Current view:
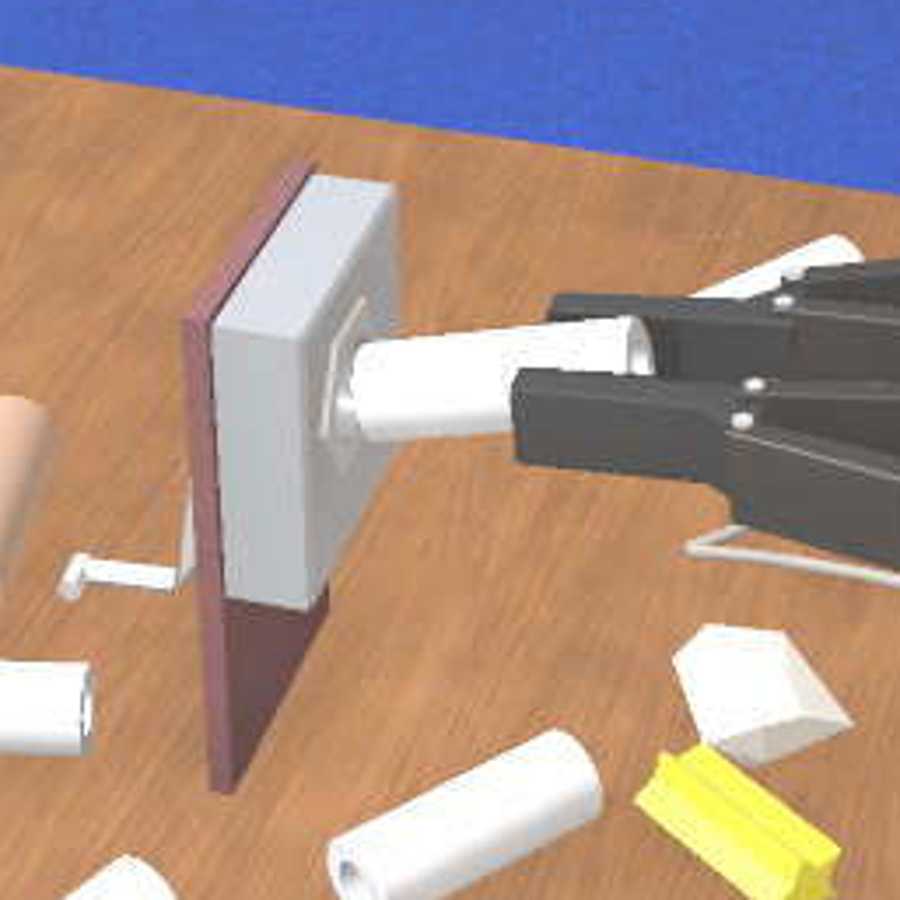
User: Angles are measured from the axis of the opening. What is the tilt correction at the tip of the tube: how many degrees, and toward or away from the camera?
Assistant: 8° toward the camera
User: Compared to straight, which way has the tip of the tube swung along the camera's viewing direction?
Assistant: Away from the camera
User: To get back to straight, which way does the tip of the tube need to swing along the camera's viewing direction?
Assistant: Toward the camera
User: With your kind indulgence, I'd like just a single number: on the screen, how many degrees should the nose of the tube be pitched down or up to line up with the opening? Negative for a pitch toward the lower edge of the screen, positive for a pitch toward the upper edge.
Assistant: +13°
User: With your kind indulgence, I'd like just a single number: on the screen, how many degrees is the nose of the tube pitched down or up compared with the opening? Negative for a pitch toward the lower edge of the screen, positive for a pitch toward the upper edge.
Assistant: -13°
